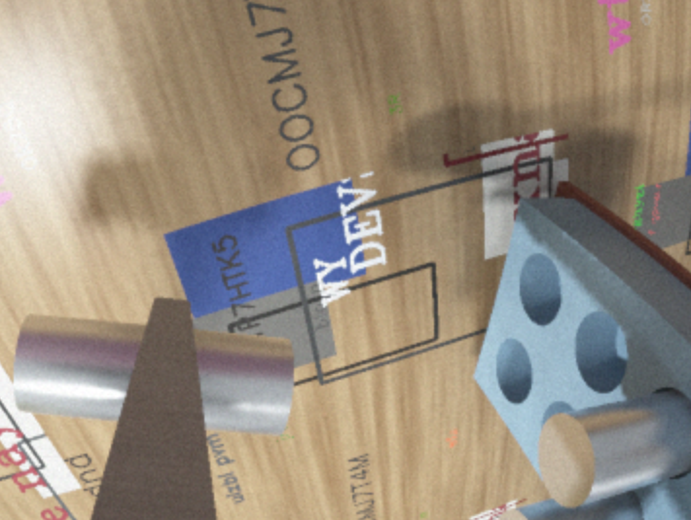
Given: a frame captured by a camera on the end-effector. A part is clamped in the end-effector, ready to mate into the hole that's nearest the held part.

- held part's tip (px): (282, 387)
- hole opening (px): (599, 352)
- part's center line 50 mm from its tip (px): (28, 363)
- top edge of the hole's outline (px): (594, 311)
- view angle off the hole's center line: 47°
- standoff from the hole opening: 87.2 mm
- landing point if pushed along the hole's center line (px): (614, 345)
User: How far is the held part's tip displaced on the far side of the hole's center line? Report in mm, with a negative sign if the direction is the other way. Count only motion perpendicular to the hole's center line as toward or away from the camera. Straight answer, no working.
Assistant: -6.2
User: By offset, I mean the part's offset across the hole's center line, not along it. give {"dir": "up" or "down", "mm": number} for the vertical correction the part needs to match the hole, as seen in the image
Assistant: {"dir": "down", "mm": 1.3}
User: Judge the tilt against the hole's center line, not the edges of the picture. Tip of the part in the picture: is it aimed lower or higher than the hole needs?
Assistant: lower
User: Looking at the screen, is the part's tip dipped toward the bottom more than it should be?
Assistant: Yes
